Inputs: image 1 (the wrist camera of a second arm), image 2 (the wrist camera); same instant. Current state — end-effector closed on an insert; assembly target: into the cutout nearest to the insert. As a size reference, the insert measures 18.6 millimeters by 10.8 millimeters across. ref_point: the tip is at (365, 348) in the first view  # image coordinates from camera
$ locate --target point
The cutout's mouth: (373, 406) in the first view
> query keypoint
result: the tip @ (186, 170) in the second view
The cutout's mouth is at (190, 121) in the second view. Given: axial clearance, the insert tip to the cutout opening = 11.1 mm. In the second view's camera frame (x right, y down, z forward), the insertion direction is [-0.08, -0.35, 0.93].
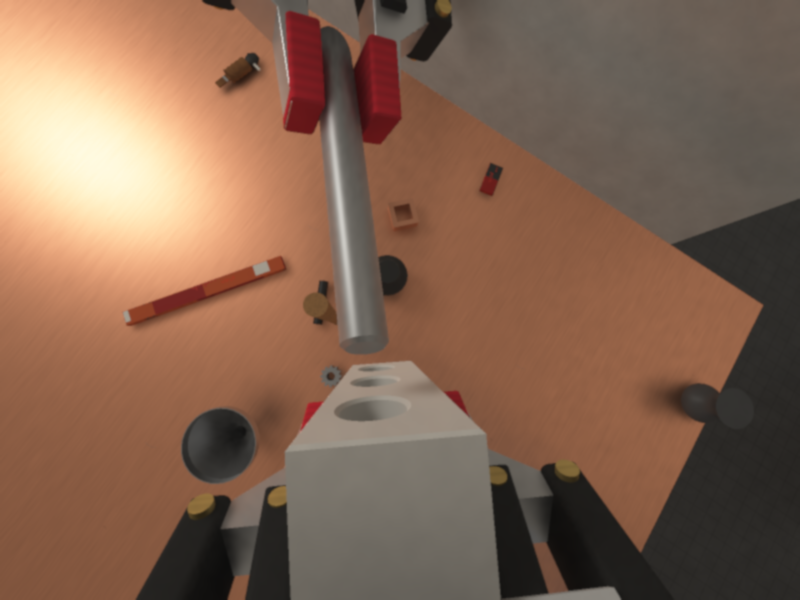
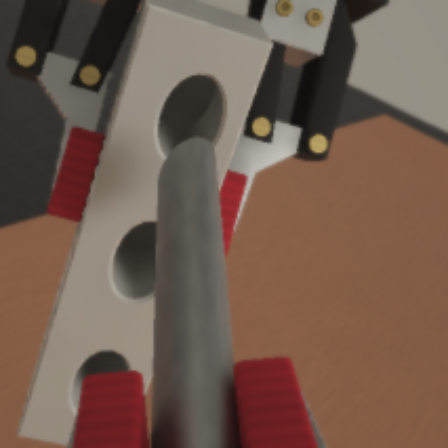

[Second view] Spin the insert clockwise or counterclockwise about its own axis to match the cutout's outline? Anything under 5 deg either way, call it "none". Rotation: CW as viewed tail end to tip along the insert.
none
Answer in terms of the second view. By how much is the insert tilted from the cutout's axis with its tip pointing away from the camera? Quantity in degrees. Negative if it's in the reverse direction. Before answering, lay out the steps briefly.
If it were straight, the insert would be seen about 22° from end-on
It's seen about 35° from end-on
Its tail end leans 35 - 22 = 13° away from the camera, so its tip points toward the camera
So: -13
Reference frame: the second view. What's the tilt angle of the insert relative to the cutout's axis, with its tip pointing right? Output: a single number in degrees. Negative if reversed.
1
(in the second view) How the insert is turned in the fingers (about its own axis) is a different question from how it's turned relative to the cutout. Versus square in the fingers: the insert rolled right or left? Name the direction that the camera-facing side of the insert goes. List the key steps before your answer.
Across its tip, its midline runs from (167, 164) to (206, 176)
Square in the fingers, that would run from (165, 171) to (207, 169)
So it's rolled about 23° right
So: Right
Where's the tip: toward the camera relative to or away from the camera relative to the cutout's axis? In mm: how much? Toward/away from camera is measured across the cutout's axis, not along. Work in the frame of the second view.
7.1 mm away
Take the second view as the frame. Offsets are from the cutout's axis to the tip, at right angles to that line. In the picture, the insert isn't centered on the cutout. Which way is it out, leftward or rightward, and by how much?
Leftward, 1.7 mm
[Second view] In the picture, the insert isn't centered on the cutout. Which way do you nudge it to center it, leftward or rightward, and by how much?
Rightward, 1.7 mm
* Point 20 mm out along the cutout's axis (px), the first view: (366, 305)
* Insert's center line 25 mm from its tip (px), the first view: (354, 246)
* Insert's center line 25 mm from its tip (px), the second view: (188, 249)
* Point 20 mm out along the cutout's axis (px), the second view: (193, 153)
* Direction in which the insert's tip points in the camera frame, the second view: [-0.07, -0.55, 0.83]
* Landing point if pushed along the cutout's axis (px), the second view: (185, 151)
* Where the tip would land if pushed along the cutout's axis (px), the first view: (368, 399)
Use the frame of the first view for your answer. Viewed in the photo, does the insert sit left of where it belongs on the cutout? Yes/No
Yes
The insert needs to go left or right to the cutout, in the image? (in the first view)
Right
